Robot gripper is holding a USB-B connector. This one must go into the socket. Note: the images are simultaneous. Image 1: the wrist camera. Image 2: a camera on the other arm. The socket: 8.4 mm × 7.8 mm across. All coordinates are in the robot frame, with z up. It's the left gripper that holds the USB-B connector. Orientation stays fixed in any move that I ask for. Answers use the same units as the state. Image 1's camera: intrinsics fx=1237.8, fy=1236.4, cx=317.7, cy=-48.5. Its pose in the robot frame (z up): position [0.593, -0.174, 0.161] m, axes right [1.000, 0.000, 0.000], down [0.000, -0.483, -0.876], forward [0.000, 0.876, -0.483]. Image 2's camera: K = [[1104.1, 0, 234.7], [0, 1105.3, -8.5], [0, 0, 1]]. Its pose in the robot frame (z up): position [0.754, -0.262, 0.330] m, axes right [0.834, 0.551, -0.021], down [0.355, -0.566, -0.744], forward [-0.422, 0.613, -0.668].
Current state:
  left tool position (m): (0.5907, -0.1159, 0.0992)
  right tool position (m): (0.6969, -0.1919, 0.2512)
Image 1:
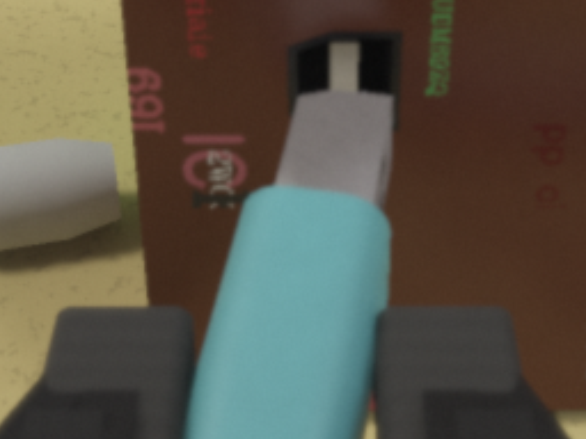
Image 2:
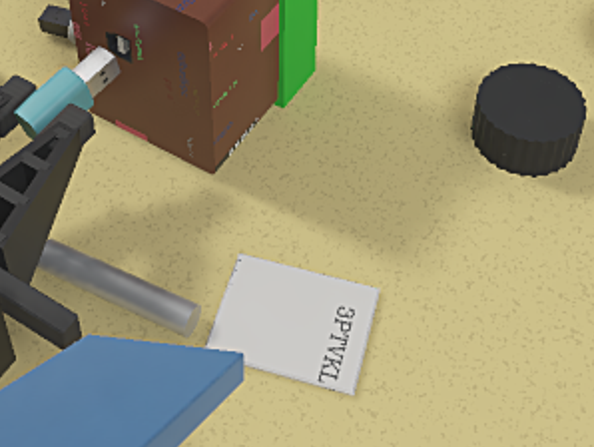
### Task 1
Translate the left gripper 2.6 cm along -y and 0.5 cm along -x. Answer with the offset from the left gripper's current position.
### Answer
(-0.0050, -0.0260, 0.0000)

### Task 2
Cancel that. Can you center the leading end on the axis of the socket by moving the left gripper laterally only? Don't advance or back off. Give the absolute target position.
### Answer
(0.5906, -0.1159, 0.1001)
